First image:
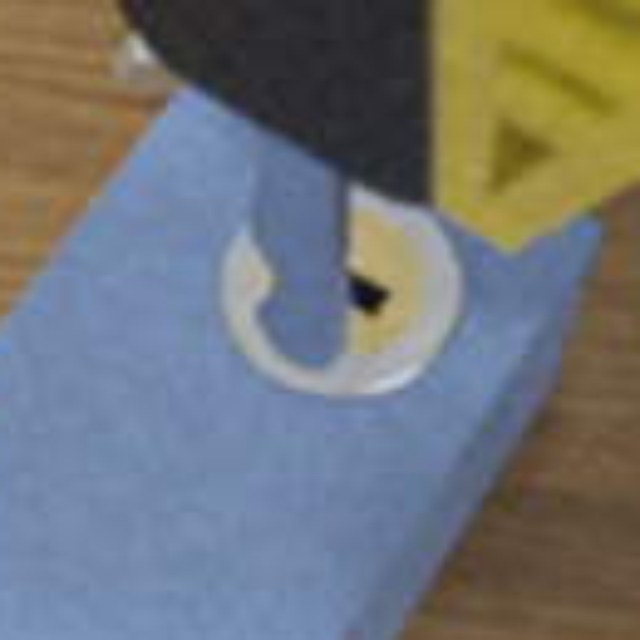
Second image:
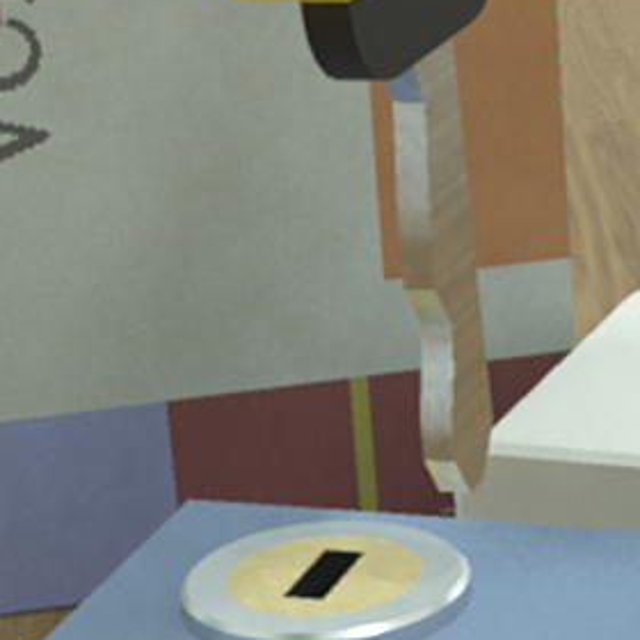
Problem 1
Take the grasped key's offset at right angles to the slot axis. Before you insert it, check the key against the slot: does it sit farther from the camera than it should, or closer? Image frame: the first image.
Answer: Closer

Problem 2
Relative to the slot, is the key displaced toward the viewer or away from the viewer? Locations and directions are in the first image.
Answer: Toward the viewer

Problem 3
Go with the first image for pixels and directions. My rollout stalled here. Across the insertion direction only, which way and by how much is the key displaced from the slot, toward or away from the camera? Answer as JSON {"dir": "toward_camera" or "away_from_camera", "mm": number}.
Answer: {"dir": "toward_camera", "mm": 9}

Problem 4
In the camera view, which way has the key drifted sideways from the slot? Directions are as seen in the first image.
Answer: To the left

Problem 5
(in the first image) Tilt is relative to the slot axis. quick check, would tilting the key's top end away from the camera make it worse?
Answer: yes
